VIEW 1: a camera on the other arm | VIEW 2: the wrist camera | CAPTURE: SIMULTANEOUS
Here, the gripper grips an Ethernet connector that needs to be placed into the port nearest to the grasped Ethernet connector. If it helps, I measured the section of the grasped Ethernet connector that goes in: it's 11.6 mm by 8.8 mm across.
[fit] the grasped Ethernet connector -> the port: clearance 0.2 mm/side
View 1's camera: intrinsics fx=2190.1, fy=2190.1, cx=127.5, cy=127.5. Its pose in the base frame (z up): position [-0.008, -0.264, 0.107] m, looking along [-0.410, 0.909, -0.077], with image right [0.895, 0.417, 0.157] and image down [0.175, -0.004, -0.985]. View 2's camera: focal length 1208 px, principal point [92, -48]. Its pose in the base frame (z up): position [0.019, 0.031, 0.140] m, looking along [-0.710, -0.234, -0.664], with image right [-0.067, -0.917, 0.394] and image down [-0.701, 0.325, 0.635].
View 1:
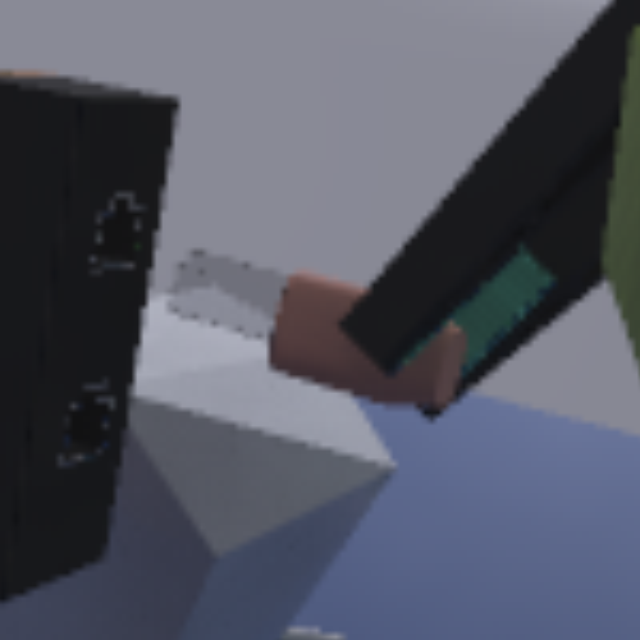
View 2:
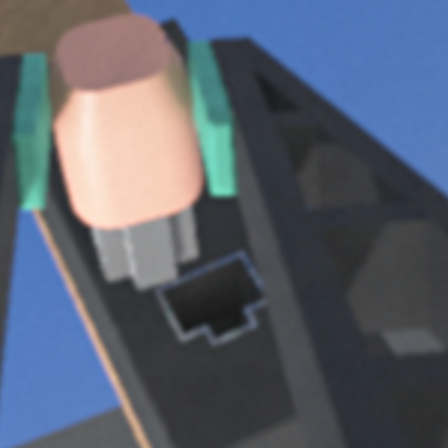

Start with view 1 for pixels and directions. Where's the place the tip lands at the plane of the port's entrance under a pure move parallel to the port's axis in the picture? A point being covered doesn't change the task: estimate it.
[131, 277]
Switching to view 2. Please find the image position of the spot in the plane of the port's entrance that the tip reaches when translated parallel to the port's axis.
[148, 280]
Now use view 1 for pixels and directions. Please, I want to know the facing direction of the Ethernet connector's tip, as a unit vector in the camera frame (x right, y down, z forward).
[-0.90, -0.24, 0.37]
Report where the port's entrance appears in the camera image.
[117, 239]
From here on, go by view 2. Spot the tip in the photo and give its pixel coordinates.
[145, 248]
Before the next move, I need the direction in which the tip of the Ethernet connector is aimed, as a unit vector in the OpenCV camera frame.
[0.13, 0.73, 0.67]
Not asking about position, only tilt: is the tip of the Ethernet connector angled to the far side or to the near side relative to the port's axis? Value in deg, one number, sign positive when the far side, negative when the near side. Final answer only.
-3
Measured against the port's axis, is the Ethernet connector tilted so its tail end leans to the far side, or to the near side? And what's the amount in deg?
Far side, 3°
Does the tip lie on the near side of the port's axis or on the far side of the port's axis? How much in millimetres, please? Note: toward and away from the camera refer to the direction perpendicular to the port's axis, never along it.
Far side, 2.3 mm
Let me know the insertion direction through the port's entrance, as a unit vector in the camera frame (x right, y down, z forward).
[0.07, 0.70, 0.71]
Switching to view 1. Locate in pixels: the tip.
[185, 289]
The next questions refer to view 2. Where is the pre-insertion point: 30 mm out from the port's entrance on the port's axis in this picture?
[213, 161]
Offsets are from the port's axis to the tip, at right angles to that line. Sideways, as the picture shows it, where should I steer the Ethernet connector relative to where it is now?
Further right
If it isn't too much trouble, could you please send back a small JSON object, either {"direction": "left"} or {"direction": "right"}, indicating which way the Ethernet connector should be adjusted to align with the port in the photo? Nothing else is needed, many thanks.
{"direction": "right"}
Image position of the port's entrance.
[212, 295]
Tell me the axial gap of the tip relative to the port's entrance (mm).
7.9 mm
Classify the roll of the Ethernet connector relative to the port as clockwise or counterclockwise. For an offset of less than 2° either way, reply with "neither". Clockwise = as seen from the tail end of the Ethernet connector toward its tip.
Clockwise
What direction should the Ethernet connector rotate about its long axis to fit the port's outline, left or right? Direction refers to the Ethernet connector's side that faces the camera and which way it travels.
Right
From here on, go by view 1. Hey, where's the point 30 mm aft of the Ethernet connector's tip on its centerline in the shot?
[400, 353]
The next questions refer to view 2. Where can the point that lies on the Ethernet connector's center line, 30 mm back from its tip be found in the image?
[119, 93]
